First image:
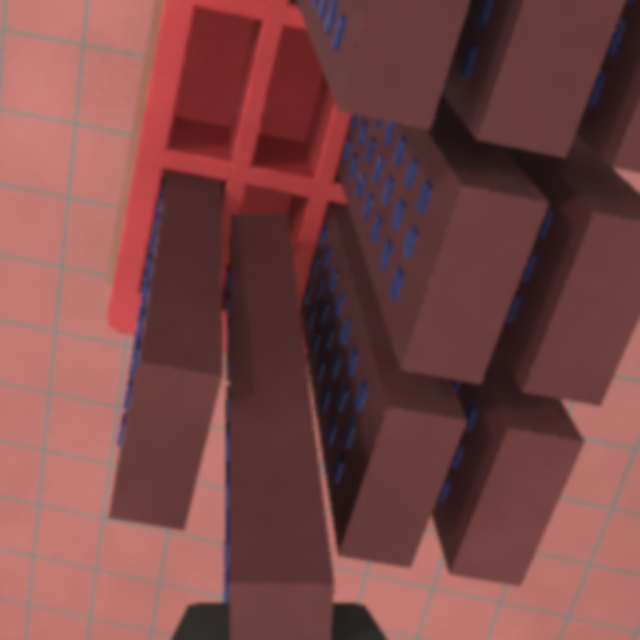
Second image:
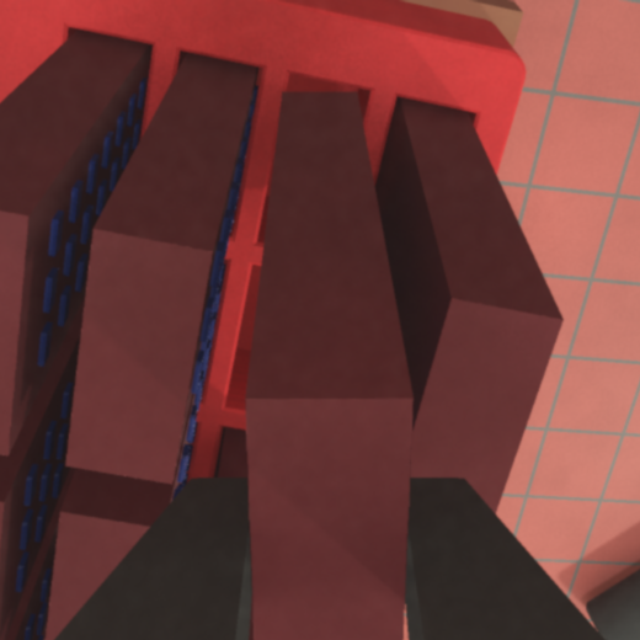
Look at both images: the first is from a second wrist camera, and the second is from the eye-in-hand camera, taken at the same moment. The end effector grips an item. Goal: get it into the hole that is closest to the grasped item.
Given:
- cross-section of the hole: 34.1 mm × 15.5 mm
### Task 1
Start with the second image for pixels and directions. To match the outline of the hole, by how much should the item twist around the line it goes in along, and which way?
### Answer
Clockwise, 11.9°.

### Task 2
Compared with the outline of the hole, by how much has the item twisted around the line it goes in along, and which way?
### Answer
Anticlockwise, 11.9°.

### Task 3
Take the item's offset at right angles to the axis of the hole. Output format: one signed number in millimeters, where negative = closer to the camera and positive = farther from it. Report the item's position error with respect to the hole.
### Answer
-1

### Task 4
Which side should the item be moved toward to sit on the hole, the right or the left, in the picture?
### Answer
left

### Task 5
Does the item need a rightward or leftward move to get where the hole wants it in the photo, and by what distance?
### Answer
Leftward, 2 mm

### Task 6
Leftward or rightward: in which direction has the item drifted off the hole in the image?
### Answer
Rightward

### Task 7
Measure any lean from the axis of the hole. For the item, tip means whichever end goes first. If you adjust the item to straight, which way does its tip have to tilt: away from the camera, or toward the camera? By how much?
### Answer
Toward the camera, 1.9 degrees

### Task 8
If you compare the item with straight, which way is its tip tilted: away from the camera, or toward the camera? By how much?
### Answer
Away from the camera, 1.9 degrees
